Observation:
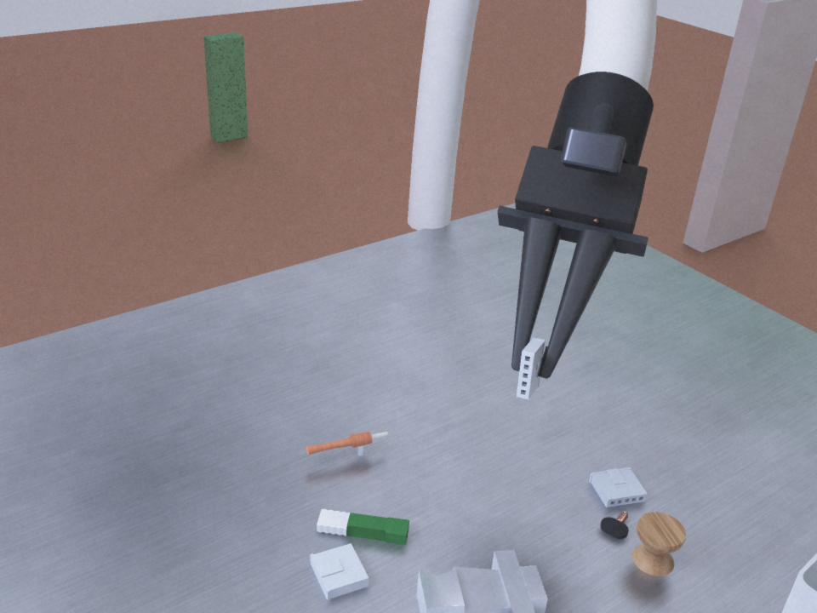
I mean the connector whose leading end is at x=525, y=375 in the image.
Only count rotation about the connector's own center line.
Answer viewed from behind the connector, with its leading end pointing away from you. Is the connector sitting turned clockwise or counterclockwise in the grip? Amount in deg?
clockwise, 4 degrees

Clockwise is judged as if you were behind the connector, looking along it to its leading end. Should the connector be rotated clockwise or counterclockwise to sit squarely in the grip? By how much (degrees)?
counterclockwise, 4 degrees

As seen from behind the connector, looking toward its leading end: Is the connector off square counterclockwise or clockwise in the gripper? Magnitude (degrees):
clockwise, 4 degrees

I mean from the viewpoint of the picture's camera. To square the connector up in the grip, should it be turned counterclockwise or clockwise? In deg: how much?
clockwise, 4 degrees
